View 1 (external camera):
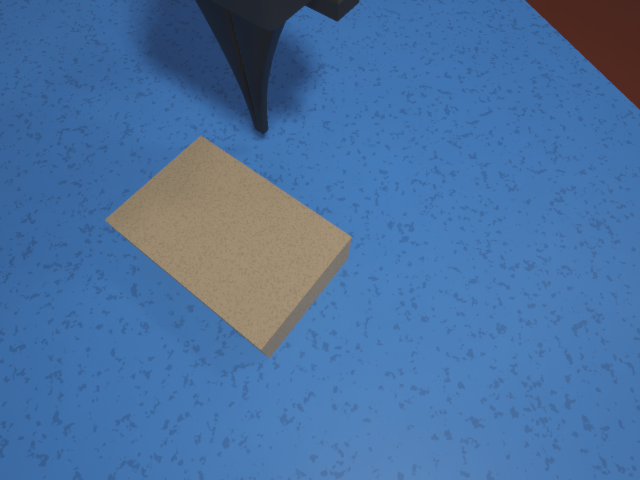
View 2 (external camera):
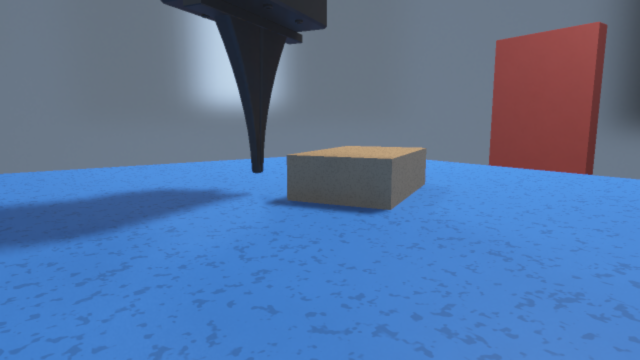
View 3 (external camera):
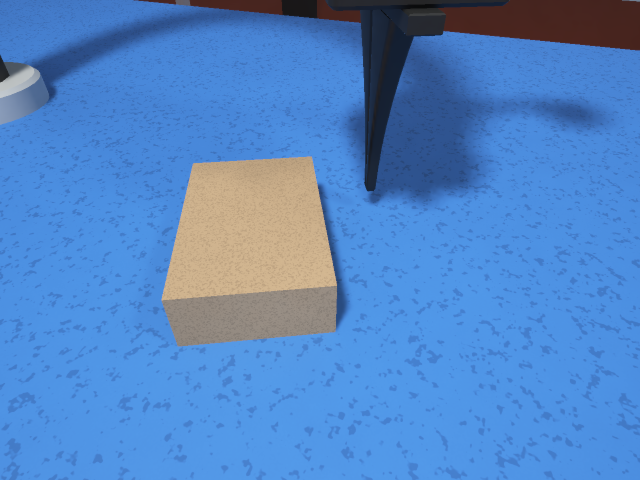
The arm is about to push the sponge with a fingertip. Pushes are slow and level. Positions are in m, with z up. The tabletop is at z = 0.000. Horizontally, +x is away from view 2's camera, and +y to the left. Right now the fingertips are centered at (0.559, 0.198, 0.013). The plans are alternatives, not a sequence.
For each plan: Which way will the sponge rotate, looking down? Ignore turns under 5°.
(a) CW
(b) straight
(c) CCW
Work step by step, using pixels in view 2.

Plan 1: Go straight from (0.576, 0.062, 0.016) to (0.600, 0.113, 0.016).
Center of mass: (364, 171)
Path: (469, 164) to (385, 160)
Looking along the push, its line passes 0.041 m right of the center of mass.
Pushing on the right turns it counterclockwise.
Answer: c

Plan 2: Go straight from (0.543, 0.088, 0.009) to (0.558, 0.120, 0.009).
Center of mass: (364, 171)
Path: (445, 182) to (385, 178)
The line of the push goes through the center of mass.
That leaves almost no lever to turn it.
Answer: b

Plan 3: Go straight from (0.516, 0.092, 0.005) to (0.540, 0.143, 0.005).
Center of mass: (364, 171)
Path: (454, 198) to (349, 190)
Looking along the push, its line passes 0.026 m left of the center of mass.
Pushing on the left turns it clockwise.
Answer: a

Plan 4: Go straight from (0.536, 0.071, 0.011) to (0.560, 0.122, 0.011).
Center of mass: (364, 171)
Path: (479, 179) to (380, 173)
Looking along the push, its line passes 0.001 m right of the center of mass.
That leaves almost no lever to turn it.
Answer: b

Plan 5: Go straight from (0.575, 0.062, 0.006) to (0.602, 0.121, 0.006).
Center of mass: (364, 171)
Path: (469, 179) to (374, 174)
Looking along the push, its line passes 0.040 m right of the center of mass.
Pushing on the right turns it counterclockwise.
Answer: c

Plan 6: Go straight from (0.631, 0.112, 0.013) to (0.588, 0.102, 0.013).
Center of mass: (364, 171)
Path: (380, 161) to (404, 167)
Looking along the push, its line passes 0.035 m left of the center of mass.
Pushing on the left turns it clockwise.
Answer: a
